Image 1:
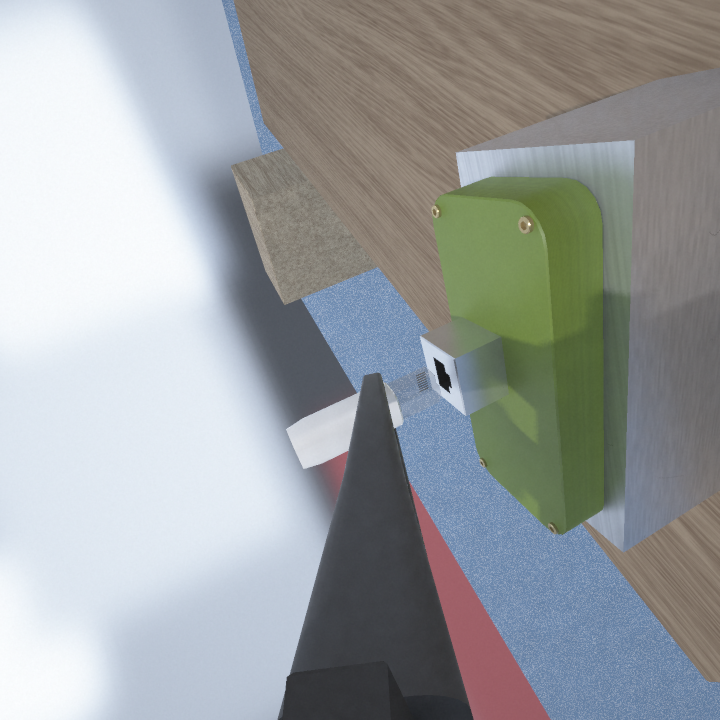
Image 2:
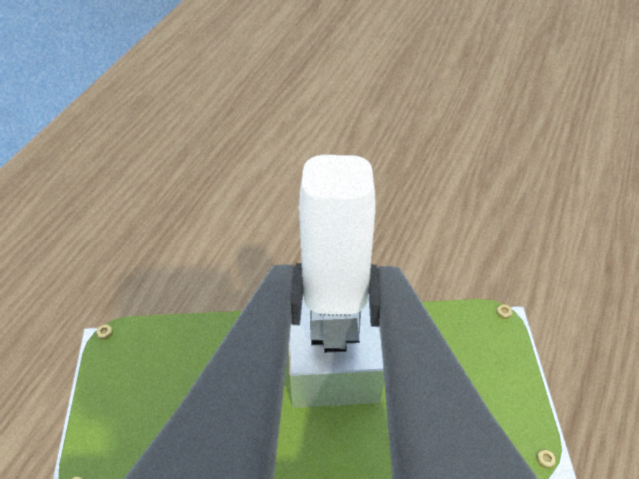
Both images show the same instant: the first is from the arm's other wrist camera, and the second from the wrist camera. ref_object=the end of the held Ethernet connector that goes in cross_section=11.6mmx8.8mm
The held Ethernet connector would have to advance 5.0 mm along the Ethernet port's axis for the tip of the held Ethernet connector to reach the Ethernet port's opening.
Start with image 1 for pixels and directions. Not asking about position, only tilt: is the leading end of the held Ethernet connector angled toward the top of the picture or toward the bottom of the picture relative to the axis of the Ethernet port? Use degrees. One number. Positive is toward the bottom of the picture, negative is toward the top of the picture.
1
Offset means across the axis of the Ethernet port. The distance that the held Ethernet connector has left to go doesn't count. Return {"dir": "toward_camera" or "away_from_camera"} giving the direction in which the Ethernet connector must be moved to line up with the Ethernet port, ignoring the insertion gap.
{"dir": "away_from_camera"}
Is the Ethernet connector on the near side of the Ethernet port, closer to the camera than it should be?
Yes
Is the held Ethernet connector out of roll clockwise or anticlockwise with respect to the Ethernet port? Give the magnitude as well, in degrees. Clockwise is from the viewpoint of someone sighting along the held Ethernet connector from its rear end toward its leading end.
clockwise, 5 degrees
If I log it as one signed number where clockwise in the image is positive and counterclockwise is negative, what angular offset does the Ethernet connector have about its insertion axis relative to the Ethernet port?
5°
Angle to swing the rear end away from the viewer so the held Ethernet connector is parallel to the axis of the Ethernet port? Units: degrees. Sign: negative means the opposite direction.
-1
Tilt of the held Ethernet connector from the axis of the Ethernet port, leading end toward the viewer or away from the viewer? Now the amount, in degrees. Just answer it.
toward, 1 degree
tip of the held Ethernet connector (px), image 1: [432, 383]
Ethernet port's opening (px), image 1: [441, 375]
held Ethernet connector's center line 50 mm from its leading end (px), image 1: [296, 448]
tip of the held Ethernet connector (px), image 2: [335, 329]
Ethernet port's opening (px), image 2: [334, 331]
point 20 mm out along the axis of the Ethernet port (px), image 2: [335, 285]
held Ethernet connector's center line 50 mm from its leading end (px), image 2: [337, 178]
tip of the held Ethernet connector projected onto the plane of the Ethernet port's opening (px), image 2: [335, 339]
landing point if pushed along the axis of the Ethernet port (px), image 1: [445, 377]
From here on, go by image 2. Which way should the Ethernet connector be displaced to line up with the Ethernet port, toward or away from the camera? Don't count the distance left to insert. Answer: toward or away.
away
